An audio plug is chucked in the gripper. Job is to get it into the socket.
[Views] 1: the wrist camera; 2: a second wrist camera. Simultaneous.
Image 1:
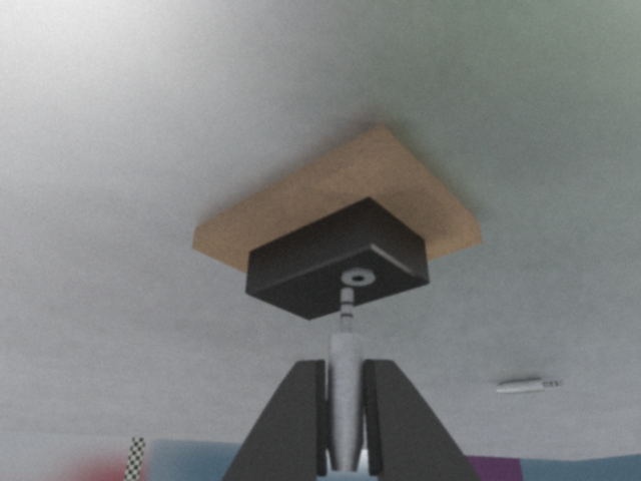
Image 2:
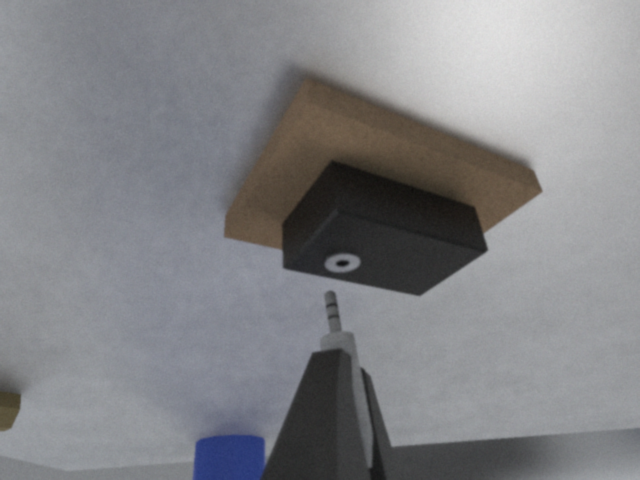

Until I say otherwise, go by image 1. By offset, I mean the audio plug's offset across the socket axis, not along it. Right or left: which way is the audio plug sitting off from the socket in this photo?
left

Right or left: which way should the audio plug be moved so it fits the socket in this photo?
right

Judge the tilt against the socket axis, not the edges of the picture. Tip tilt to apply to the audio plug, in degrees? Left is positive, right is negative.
+2°

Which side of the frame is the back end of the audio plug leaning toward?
Left

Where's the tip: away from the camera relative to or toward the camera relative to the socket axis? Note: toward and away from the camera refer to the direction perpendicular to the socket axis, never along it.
Toward

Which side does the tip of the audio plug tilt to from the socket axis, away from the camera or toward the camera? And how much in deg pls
Toward, 4°
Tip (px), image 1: (347, 289)
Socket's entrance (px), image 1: (358, 278)
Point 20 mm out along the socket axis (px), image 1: (360, 342)
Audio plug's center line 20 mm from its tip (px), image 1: (346, 359)
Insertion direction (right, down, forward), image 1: [0.01, -0.86, 0.51]
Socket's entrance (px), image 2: (342, 263)
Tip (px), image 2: (329, 292)
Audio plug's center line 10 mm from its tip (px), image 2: (334, 324)
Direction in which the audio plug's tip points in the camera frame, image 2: [-0.13, -0.83, 0.53]
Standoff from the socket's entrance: 6.3 mm
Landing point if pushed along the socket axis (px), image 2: (328, 273)
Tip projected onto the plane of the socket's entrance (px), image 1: (346, 269)
